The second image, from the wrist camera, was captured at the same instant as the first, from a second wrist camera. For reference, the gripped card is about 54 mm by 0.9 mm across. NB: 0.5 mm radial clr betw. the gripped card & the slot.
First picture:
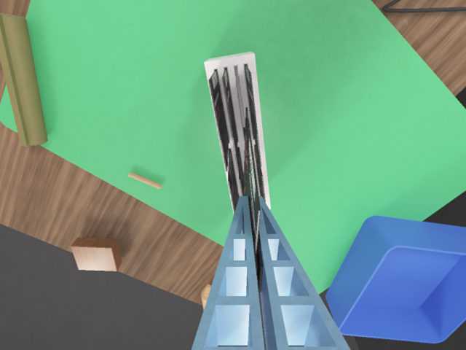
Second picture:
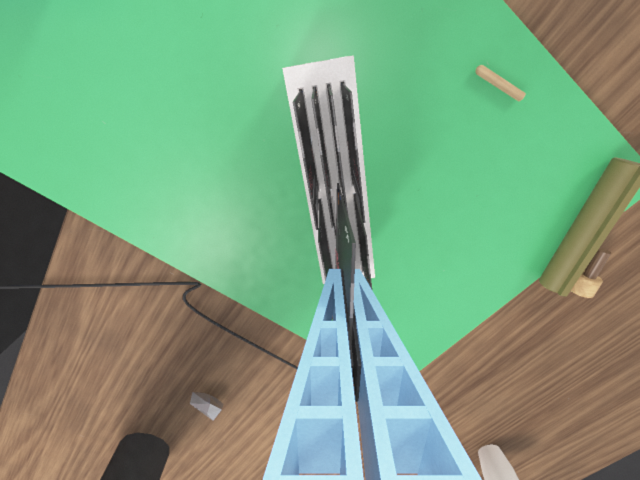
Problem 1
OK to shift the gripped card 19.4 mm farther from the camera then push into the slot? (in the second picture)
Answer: Not yet. Tilt the gripped card's tail end 9° farther from the camera, pivoting on its tip. Twist it 9° counterclockwise, as seen from its tail end. Then make that move, and guide it straight in.
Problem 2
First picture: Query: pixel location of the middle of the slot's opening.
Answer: (241, 105)
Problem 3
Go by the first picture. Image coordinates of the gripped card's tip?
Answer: (245, 146)
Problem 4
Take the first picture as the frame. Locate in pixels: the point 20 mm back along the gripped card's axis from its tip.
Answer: (246, 163)
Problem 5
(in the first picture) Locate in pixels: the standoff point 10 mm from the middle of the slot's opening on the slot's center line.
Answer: (241, 108)
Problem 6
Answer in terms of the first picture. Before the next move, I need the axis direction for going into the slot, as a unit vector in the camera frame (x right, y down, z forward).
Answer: [0.00, -0.47, 0.88]
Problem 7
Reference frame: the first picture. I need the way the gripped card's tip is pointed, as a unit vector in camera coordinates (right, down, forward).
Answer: [0.00, -0.60, 0.80]
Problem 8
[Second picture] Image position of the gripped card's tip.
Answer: (336, 235)
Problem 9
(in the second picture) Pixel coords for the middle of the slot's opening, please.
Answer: (337, 238)
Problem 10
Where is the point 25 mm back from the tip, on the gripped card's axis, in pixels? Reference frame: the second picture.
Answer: (339, 253)
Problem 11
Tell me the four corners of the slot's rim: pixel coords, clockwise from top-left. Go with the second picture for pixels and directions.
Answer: (329, 198), (332, 197), (344, 273), (341, 274)
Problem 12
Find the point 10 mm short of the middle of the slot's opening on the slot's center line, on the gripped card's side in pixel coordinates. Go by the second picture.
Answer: (338, 246)
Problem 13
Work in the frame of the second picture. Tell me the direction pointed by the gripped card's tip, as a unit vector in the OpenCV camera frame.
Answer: [0.00, -0.33, 0.94]
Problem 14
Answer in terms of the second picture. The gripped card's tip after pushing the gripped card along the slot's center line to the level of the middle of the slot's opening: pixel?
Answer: (334, 210)
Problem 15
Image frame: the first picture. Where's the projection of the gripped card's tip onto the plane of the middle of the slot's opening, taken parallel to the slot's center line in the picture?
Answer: (243, 130)
